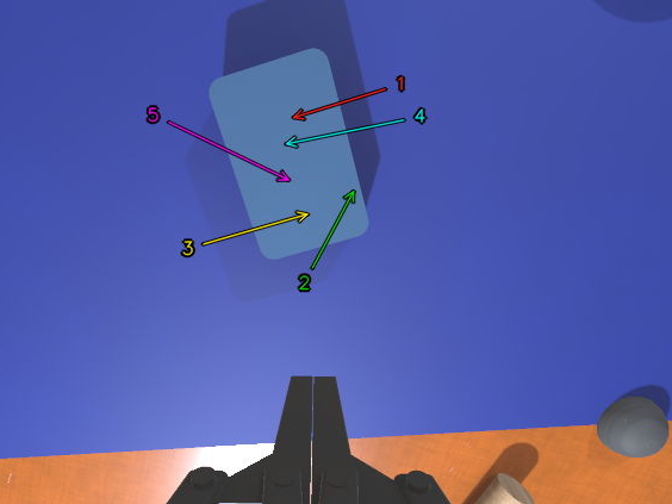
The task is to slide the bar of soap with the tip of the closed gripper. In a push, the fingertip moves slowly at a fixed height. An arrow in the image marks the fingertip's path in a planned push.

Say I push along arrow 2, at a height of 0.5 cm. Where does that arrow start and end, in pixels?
From (312, 268) to (353, 191)

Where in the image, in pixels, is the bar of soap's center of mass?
(293, 160)

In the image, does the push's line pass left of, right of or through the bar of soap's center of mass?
Right of it

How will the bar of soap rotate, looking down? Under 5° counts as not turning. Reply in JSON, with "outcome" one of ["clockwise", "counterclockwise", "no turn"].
{"outcome": "counterclockwise"}
